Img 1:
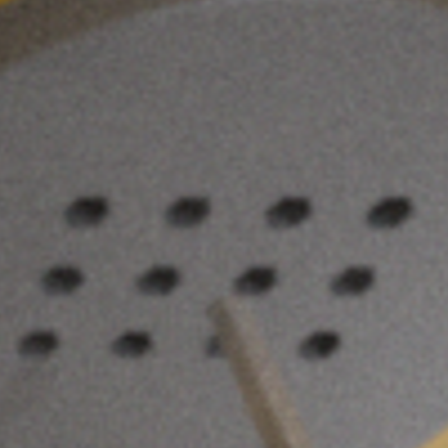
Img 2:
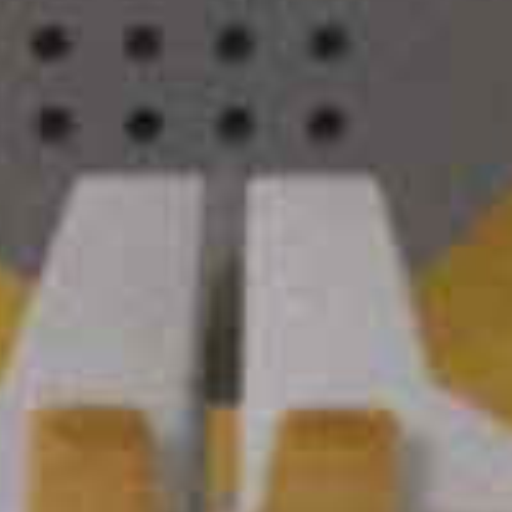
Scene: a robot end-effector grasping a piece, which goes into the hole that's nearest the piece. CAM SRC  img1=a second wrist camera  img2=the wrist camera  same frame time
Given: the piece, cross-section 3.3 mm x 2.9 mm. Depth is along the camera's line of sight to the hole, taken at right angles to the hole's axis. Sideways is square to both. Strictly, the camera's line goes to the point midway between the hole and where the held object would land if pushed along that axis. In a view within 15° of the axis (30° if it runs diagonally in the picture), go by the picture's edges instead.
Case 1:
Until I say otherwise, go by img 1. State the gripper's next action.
It's lined up and straight, so slide it straight in.
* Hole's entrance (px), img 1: [187, 213]
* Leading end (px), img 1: [225, 307]
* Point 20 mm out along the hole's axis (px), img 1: [261, 388]
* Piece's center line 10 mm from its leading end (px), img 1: [266, 398]
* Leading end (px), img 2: [235, 174]
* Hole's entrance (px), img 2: [236, 125]
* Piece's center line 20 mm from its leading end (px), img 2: [230, 279]
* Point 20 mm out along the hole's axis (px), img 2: [232, 215]
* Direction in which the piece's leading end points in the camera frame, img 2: [0.03, -0.47, 0.88]
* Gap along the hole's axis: 11 mm
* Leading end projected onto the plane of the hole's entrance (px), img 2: [237, 126]
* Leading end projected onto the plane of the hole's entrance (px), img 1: [186, 213]
